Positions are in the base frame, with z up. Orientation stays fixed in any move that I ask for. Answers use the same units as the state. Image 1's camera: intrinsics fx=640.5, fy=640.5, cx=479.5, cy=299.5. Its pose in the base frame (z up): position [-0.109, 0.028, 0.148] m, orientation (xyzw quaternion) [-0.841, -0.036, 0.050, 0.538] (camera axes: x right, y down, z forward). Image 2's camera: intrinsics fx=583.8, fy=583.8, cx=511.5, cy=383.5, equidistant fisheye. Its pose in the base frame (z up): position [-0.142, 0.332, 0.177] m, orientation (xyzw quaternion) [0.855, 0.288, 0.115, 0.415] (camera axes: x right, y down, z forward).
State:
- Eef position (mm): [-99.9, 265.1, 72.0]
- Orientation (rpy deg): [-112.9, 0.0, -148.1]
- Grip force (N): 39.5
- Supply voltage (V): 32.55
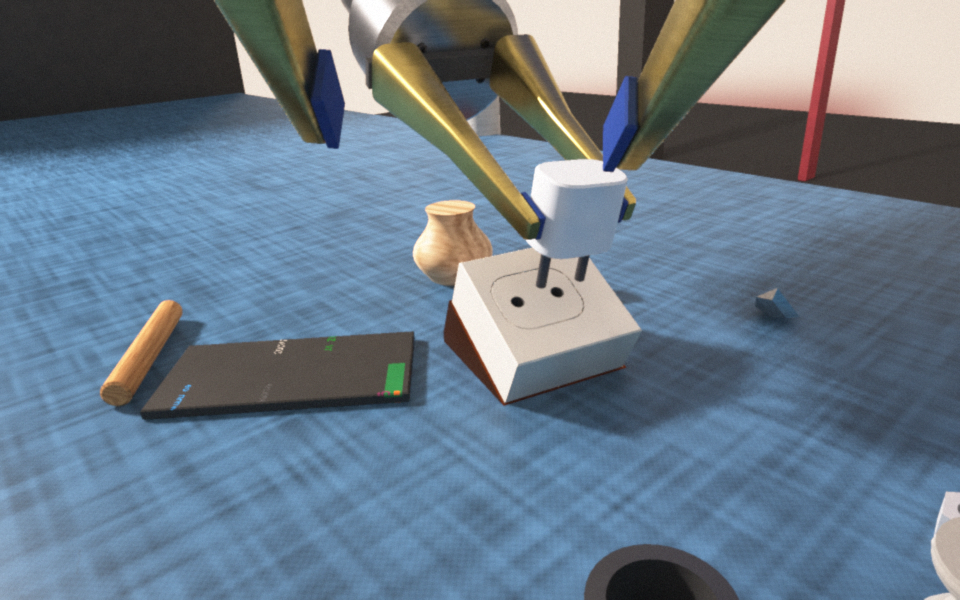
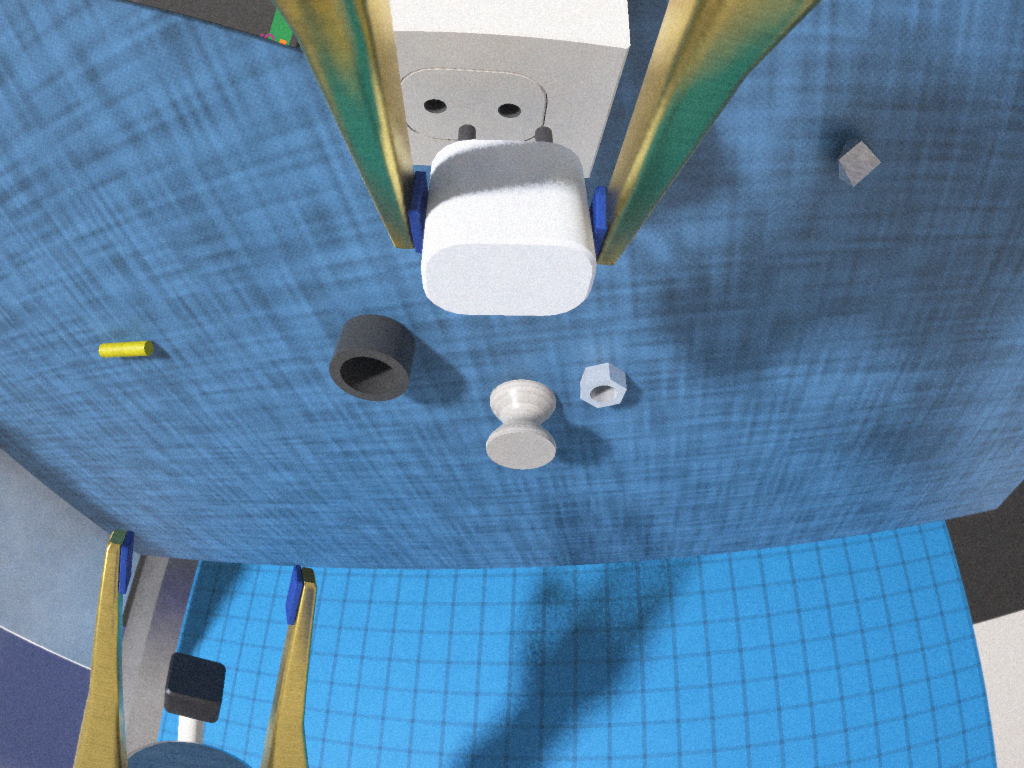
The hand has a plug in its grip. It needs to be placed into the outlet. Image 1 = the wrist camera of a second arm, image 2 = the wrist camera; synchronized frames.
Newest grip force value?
39.5 N

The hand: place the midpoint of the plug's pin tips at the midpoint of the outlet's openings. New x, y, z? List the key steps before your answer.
Now at [-99.9, 265.1, 72.0]
Move by [-9.3, -2.0, -5.5]
x: -99.9 - 9.3 = -109.2
y: 265.1 - 2.0 = 263.1
z: 72.0 - 5.5 = 66.5
=> [-109.2, 263.1, 66.5]
